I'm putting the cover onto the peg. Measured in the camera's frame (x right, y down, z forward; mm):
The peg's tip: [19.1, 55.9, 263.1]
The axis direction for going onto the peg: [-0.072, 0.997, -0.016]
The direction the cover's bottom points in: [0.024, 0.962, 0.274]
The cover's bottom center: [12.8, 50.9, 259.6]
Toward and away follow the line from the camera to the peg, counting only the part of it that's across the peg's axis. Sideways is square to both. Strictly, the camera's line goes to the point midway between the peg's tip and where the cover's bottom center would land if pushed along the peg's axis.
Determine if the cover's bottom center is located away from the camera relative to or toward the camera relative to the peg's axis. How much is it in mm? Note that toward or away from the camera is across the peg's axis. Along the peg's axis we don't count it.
4 mm toward
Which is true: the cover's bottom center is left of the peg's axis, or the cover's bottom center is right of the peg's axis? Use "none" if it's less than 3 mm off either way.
left
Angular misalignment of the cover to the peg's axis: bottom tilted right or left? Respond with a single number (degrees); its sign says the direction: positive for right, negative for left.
4
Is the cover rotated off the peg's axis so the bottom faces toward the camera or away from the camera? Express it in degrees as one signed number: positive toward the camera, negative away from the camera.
-17
